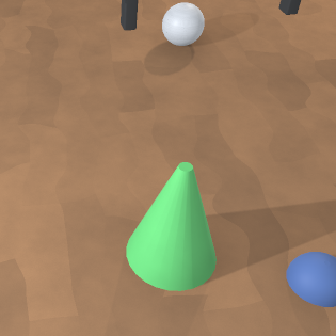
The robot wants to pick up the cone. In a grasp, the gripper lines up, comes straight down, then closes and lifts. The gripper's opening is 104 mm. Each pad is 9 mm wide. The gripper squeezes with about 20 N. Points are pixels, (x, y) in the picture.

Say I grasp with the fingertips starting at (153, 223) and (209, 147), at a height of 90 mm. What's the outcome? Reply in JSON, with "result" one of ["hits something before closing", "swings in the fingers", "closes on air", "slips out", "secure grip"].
{"result": "secure grip"}
